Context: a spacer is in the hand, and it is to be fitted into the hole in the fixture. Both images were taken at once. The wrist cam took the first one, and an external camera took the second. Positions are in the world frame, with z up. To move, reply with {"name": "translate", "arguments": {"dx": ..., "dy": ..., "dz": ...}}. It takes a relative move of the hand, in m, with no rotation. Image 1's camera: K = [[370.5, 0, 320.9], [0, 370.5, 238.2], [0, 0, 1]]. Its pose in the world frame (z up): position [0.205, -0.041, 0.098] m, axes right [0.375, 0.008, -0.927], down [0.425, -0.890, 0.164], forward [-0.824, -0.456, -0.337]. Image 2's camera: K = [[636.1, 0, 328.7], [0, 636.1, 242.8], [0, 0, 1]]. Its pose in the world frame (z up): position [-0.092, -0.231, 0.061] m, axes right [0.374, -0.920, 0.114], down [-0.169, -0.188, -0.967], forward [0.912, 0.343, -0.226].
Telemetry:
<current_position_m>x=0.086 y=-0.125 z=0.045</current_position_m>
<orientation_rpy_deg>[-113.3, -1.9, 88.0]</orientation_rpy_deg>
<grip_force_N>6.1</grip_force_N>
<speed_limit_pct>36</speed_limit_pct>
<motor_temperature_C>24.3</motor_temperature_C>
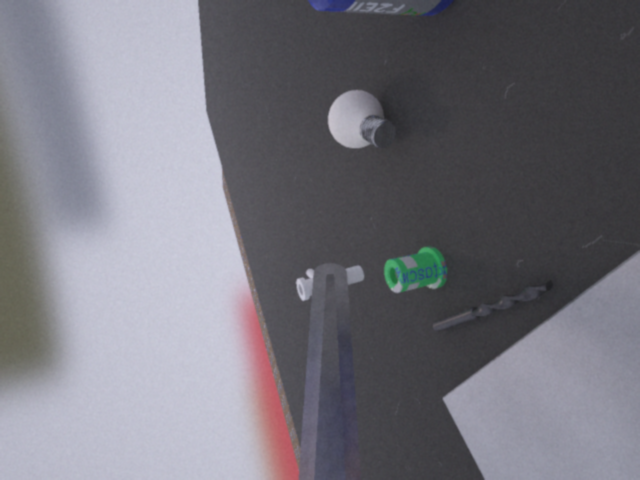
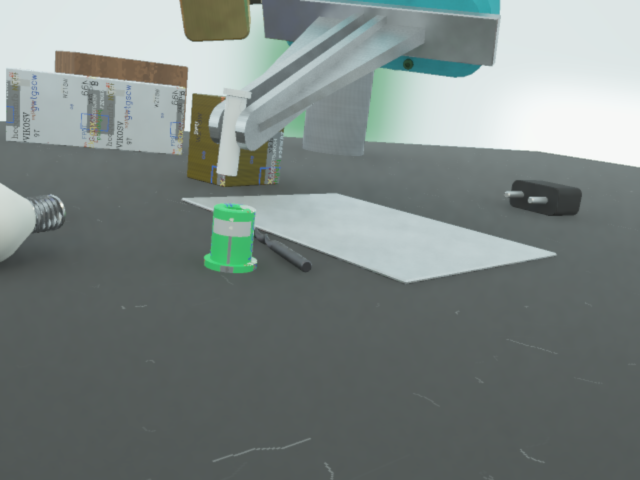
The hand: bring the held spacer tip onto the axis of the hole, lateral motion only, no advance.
{"name": "translate", "arguments": {"dx": 0.007, "dy": 0.000, "dz": 0.000}}
